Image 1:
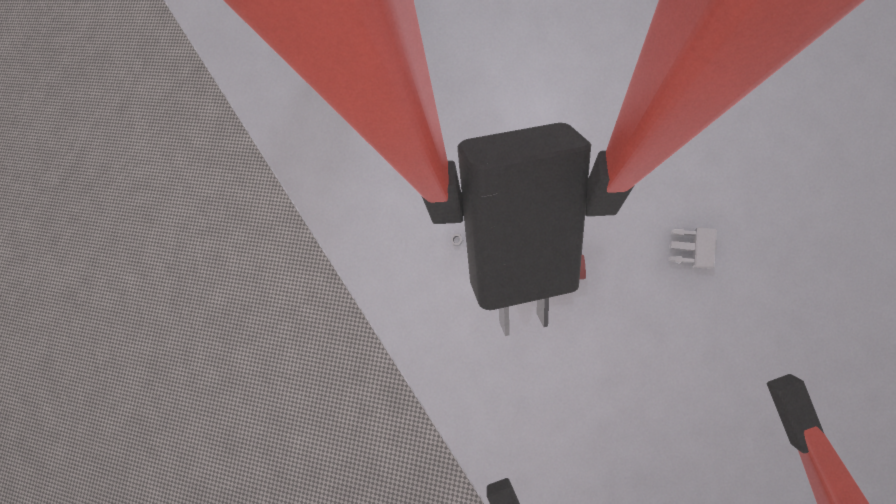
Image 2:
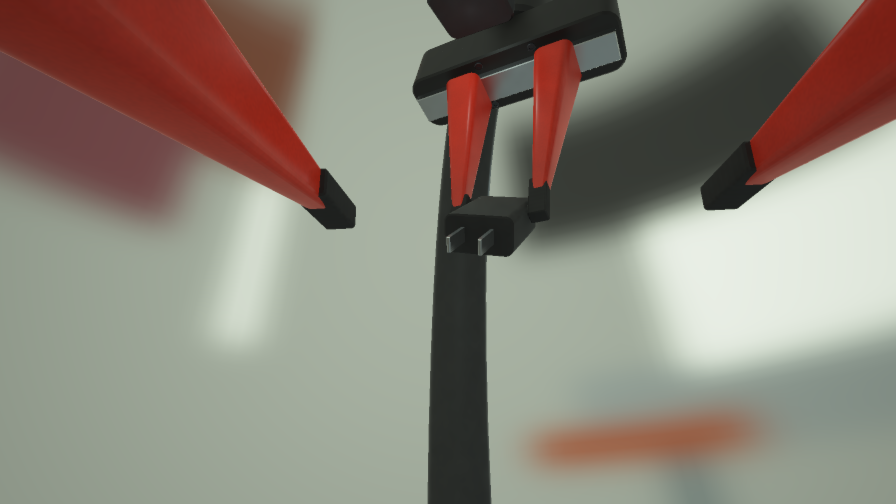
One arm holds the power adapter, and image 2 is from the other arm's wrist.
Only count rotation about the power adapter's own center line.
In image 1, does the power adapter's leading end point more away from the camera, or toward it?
away
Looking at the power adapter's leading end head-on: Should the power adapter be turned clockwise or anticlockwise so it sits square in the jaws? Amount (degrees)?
15.0° anticlockwise
